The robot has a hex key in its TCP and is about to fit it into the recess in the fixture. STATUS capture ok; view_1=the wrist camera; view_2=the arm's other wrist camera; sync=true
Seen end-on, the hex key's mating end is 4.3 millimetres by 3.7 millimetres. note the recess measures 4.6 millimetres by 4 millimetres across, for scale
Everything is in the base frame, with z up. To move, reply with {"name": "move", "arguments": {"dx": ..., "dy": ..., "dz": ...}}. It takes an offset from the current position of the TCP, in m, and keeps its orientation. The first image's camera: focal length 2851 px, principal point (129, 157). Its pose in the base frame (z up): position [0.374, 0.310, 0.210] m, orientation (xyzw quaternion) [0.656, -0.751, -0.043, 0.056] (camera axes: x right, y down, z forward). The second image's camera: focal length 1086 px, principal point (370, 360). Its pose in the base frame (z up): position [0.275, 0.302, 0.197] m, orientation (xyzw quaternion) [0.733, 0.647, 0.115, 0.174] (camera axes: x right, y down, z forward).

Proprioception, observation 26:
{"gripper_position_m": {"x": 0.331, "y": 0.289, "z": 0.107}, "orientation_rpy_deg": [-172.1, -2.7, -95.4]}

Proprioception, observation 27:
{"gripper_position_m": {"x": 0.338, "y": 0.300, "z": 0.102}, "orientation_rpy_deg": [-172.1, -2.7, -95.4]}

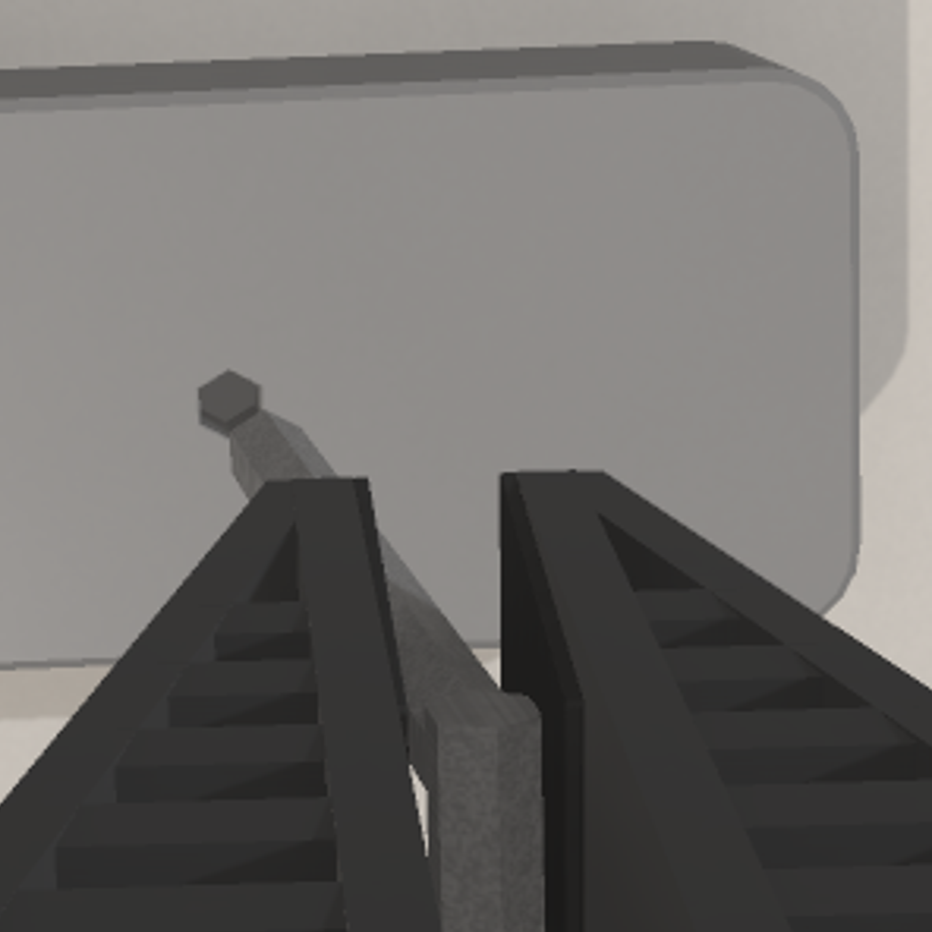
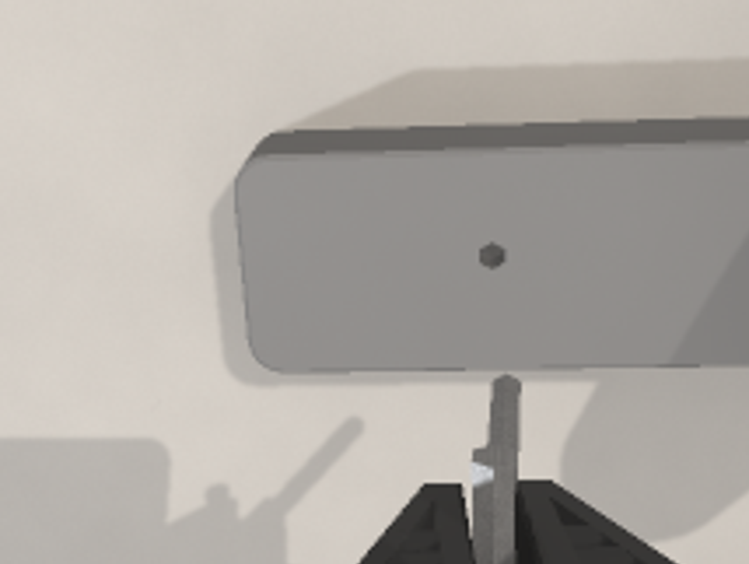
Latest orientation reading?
[-172.1, -2.7, -95.4]
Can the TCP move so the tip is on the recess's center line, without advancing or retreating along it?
{"name": "move", "arguments": {"dx": -0.006, "dy": 0.000, "dz": 0.000}}
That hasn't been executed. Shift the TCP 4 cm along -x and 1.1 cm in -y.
{"name": "move", "arguments": {"dx": -0.040, "dy": -0.011, "dz": 0.000}}
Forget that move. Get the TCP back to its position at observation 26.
{"name": "move", "arguments": {"dx": -0.007, "dy": -0.011, "dz": 0.005}}
